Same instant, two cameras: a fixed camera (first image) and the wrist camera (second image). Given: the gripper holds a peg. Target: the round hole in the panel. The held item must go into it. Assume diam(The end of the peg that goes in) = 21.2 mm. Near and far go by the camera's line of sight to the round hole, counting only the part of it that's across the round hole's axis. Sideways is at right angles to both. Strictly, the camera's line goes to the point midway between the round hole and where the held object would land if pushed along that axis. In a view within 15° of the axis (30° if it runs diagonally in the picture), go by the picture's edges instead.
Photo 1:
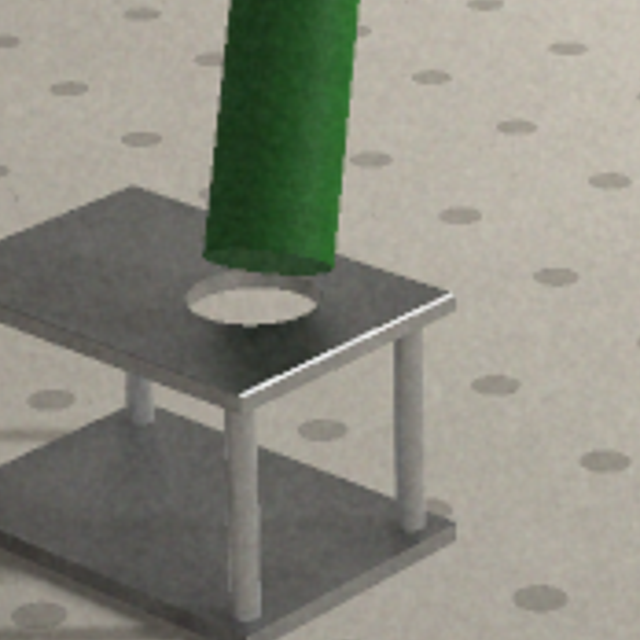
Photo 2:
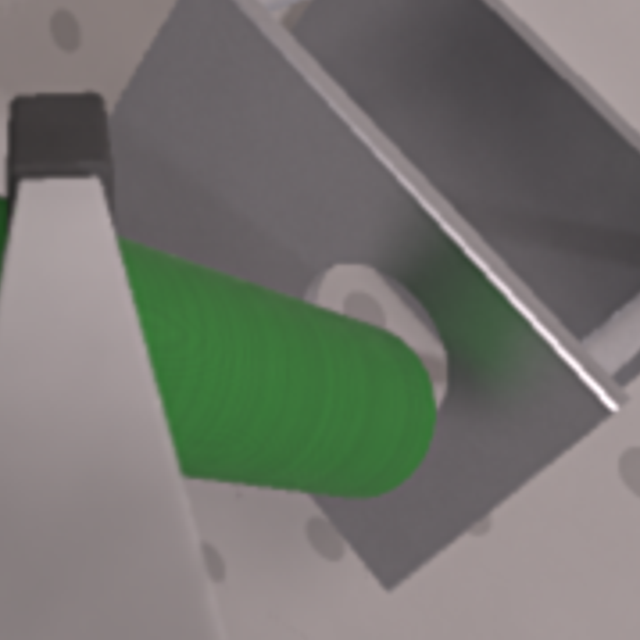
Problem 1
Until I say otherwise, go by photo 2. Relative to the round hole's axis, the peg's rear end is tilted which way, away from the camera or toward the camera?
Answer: Toward
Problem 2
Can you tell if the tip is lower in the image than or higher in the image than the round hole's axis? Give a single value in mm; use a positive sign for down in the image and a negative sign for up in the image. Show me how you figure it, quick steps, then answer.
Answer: Tip at [355, 409], round hole at [371, 345]
Gap along the axis ≈ 7.9 mm
Pushed straight in, it lands at [391, 382]
Its miss has a component of 41.8 px down in the image
Scale that way ≈ 8.18 px/mm
Offset = 41.8 / 8.18 = 5.1 mm
Answer: 5.1
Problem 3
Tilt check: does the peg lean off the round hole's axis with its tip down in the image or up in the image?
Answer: Down
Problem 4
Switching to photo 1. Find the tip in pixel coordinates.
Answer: [268, 262]
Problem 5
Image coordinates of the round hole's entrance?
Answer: [253, 296]
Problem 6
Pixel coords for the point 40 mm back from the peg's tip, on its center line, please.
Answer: [292, 21]
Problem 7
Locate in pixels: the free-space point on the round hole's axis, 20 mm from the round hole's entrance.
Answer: [250, 182]
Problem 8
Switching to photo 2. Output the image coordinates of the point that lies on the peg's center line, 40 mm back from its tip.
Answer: [181, 368]
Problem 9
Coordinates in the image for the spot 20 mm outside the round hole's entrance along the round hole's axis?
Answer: [273, 413]
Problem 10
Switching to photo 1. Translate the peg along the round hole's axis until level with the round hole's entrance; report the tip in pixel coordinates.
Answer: [269, 307]
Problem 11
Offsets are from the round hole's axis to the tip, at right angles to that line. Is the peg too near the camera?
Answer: Yes
